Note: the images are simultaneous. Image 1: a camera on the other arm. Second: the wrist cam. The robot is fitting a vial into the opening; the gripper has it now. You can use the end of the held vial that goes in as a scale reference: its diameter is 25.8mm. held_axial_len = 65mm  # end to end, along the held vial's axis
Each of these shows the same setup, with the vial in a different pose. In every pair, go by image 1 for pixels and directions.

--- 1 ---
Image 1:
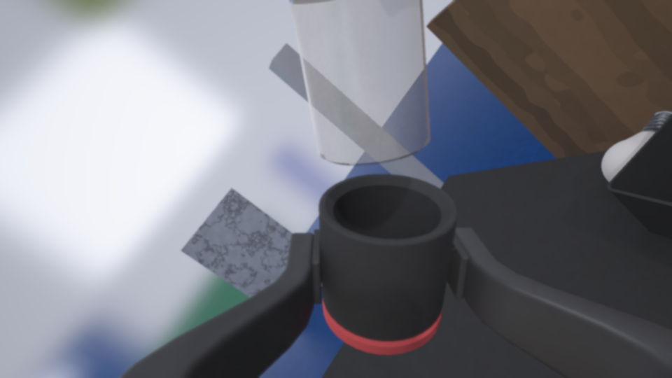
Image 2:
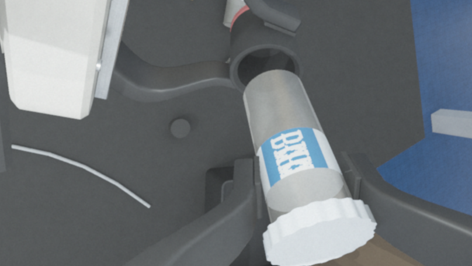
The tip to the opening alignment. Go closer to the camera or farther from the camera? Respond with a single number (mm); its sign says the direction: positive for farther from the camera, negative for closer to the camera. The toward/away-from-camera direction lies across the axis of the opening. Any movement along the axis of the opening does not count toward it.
0.7

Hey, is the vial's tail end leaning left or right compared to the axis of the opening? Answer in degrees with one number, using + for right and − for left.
-9

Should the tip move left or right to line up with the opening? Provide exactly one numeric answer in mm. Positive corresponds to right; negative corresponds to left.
3.8

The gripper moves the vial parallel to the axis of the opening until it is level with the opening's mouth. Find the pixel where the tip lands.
[371, 203]

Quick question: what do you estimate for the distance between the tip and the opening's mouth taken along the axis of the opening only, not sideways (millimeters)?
15.0 mm

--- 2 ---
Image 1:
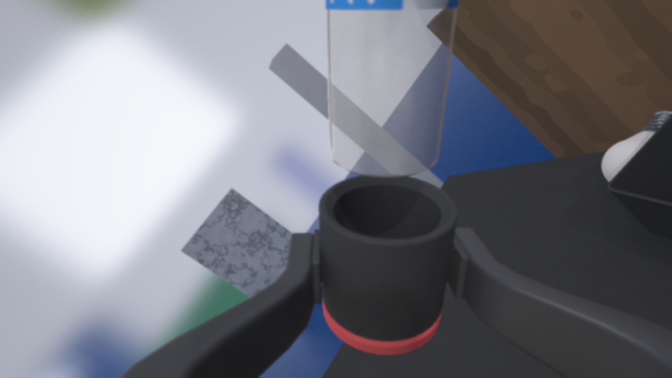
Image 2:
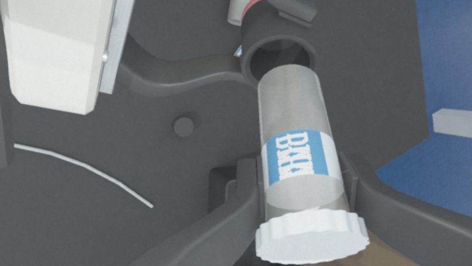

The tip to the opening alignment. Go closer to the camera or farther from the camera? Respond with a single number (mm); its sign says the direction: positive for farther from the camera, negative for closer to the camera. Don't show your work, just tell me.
-1.9

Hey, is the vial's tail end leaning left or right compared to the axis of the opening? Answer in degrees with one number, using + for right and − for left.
0

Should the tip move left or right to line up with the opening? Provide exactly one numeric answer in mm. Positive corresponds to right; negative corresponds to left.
1.5

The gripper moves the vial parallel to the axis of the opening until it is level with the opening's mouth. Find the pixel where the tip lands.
[380, 198]

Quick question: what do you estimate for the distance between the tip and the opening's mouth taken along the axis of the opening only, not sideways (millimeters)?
11.6 mm

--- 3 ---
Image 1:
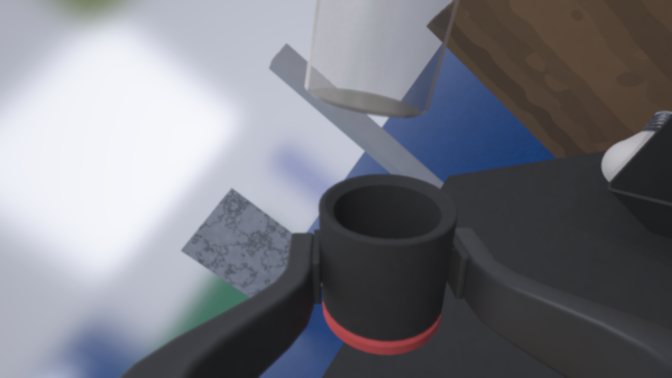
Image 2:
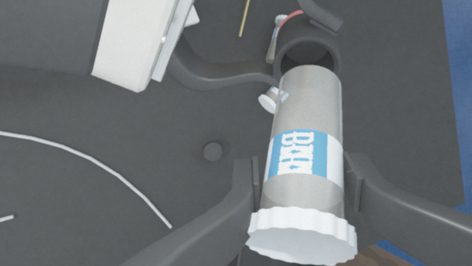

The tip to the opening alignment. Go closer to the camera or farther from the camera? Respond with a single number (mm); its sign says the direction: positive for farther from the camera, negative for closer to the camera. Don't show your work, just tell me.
4.3

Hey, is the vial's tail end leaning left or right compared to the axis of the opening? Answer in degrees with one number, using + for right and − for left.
10

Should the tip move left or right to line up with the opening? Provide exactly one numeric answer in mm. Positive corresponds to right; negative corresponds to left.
5.8

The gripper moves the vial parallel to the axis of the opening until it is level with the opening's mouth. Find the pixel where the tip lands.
[363, 210]

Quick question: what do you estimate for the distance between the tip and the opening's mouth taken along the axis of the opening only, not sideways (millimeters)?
26.6 mm

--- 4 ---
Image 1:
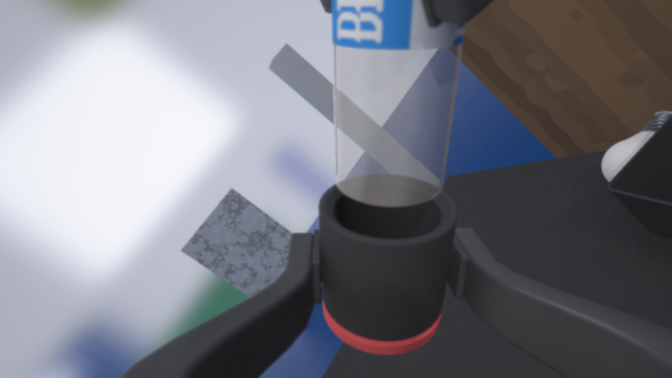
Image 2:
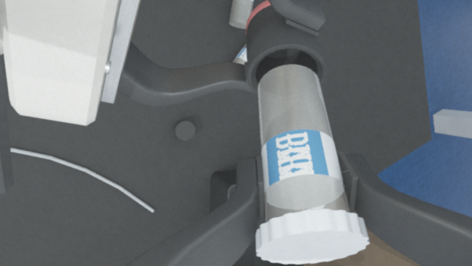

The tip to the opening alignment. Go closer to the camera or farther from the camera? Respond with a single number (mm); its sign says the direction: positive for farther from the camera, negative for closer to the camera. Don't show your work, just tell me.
0.0

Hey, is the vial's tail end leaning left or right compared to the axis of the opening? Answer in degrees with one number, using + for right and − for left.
0

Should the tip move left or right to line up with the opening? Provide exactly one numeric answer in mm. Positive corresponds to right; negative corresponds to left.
0.0

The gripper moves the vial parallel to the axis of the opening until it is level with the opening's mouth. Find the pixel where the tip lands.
[386, 202]

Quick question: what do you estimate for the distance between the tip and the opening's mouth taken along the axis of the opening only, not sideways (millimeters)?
5.5 mm
